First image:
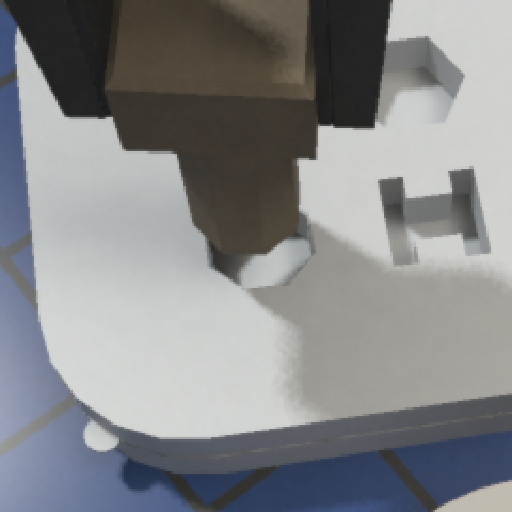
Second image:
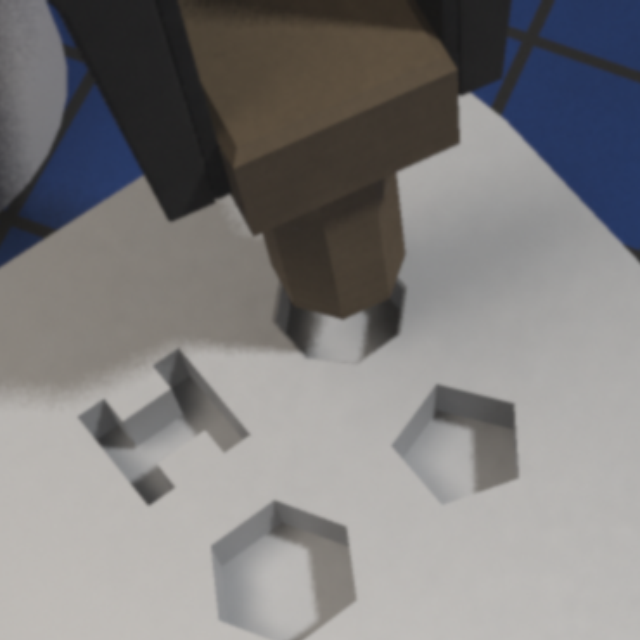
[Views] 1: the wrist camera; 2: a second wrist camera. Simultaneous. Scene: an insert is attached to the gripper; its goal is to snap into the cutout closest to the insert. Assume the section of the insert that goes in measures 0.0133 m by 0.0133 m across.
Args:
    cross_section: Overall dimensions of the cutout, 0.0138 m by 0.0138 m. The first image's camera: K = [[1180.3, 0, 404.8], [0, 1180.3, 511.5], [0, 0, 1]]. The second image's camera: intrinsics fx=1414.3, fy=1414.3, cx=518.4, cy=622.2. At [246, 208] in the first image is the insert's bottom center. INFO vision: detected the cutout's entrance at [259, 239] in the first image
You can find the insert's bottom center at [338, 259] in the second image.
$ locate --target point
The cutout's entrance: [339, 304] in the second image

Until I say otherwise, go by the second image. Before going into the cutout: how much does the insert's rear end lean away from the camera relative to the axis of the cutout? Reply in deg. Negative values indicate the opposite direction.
-1
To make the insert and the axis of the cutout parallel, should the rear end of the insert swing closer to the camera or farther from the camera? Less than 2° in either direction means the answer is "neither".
neither
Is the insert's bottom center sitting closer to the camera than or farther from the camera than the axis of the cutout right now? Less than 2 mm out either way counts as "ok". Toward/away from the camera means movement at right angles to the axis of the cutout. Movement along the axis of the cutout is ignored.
ok
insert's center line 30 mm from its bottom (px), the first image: [223, 52]
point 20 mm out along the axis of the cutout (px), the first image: [244, 153]
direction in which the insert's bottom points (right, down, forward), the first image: [-0.05, 0.30, 0.95]
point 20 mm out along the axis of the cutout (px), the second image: [321, 201]
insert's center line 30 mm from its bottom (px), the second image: [302, 77]
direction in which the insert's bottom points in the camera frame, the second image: [-0.02, 0.28, 0.96]
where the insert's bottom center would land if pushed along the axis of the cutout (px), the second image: [345, 299]
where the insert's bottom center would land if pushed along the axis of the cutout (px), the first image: [252, 241]
